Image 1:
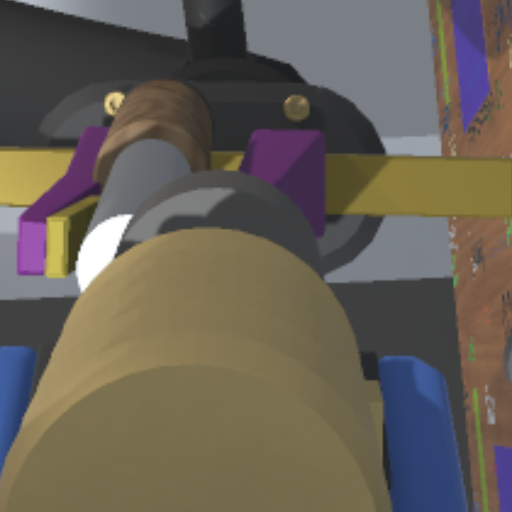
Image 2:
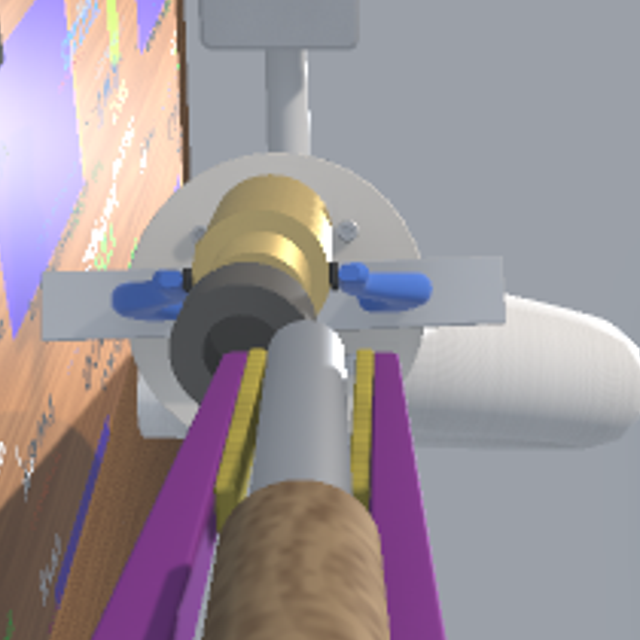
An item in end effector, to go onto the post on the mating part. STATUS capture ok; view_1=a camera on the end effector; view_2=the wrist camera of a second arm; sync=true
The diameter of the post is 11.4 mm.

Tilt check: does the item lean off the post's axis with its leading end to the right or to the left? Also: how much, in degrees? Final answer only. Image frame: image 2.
left, 1 degree
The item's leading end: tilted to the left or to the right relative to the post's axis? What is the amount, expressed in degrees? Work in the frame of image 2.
left, 1 degree
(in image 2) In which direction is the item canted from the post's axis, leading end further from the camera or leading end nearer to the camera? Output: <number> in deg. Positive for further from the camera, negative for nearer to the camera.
0
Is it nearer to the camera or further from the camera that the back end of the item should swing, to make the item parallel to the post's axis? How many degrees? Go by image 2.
0 degrees
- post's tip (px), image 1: (129, 268)
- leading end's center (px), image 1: (218, 273)
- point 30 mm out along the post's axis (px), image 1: (109, 352)
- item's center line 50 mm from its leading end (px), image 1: (201, 445)
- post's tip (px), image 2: (305, 356)
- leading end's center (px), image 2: (242, 352)
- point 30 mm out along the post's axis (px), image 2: (307, 289)
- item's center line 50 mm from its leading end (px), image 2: (266, 254)
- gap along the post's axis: 2 mm
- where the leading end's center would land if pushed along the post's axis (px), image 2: (241, 357)
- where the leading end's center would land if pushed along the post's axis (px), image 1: (218, 268)
